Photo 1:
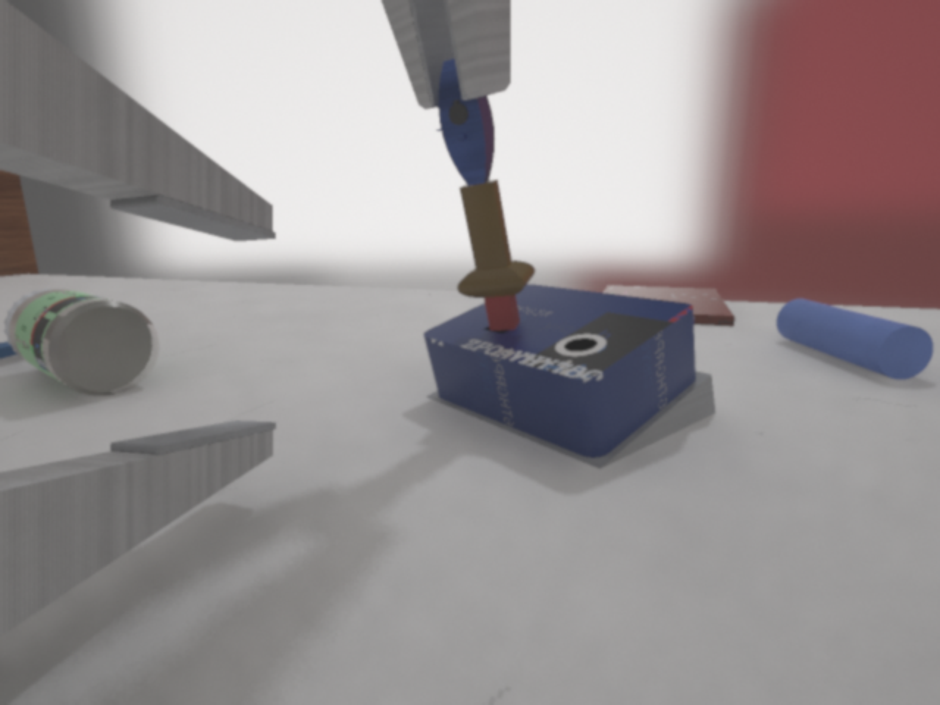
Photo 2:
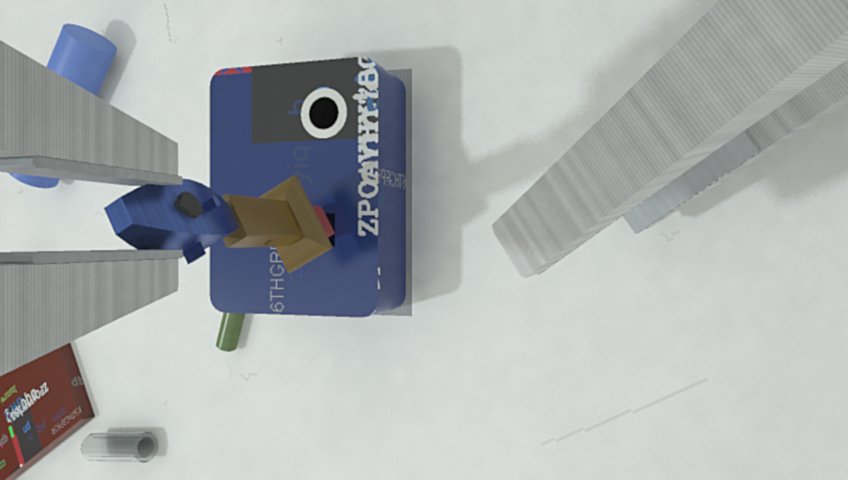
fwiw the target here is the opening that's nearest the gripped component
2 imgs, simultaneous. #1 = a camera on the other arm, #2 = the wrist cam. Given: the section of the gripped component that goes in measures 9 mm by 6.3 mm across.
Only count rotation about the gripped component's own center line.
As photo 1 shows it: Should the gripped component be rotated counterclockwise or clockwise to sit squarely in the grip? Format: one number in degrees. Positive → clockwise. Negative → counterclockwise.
+28

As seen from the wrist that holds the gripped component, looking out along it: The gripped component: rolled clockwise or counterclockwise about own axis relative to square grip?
Counterclockwise

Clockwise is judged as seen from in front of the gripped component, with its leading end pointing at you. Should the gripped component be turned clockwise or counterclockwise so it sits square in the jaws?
Counterclockwise

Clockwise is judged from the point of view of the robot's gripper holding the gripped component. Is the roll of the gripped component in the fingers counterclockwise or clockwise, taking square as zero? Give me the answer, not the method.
Counterclockwise
